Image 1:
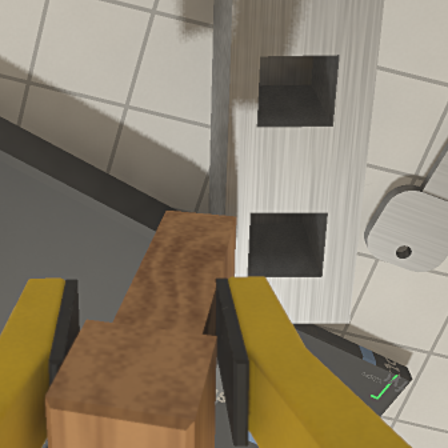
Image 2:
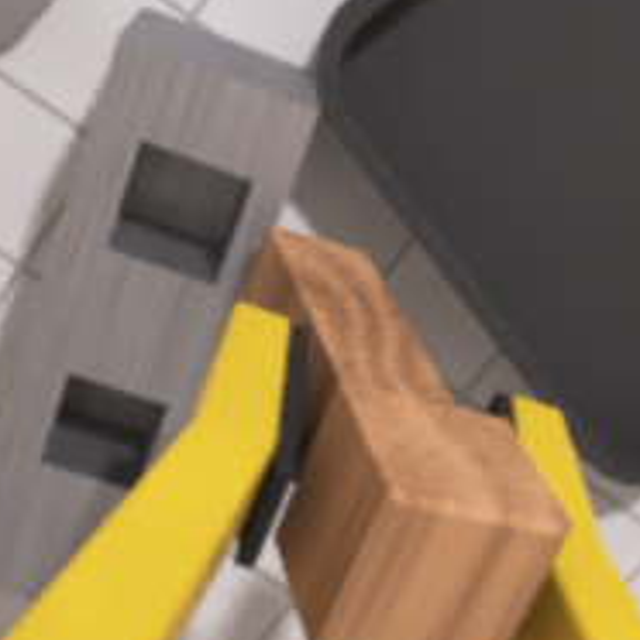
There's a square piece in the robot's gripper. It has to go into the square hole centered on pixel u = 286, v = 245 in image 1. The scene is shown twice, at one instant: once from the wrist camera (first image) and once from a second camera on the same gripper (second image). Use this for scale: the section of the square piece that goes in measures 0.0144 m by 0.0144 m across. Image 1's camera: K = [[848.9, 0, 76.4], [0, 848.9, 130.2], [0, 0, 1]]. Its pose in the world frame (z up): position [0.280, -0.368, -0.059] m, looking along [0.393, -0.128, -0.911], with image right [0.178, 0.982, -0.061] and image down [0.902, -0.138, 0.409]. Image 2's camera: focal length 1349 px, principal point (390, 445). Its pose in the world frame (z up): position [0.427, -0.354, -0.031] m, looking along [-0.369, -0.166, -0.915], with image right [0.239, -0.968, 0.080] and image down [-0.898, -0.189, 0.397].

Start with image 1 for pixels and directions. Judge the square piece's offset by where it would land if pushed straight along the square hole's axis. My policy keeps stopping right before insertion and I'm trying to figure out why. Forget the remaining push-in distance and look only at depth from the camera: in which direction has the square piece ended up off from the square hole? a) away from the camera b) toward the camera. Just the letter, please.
b
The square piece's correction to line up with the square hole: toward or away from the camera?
Away
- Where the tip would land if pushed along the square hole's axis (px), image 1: (200, 235)
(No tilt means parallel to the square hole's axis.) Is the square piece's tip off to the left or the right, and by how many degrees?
The right, 11.7°
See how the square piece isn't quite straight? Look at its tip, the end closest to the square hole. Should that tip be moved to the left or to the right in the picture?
Left
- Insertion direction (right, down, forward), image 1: [0.06, -0.41, 0.91]
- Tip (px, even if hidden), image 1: (201, 243)
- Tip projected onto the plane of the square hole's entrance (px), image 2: (297, 275)
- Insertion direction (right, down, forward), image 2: [-0.08, -0.40, 0.91]
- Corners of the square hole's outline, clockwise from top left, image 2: (140, 139), (253, 181), (215, 286), (105, 247)
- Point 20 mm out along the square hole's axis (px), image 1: (304, 301)
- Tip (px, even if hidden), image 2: (298, 282)
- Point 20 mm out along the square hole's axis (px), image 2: (168, 253)
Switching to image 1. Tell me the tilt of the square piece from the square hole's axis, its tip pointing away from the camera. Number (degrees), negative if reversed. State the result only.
7.9
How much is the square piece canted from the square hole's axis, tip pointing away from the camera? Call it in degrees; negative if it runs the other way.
7.9
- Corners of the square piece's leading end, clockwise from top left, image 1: (170, 212), (233, 218), (231, 274), (170, 268)
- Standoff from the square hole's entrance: 3.2 mm
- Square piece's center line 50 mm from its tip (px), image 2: (390, 480)
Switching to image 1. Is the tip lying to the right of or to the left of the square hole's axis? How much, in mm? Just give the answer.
Left, 17.2 mm
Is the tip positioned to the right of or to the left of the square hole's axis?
Left
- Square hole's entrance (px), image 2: (178, 214)
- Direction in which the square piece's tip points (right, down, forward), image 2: [-0.26, -0.53, 0.81]
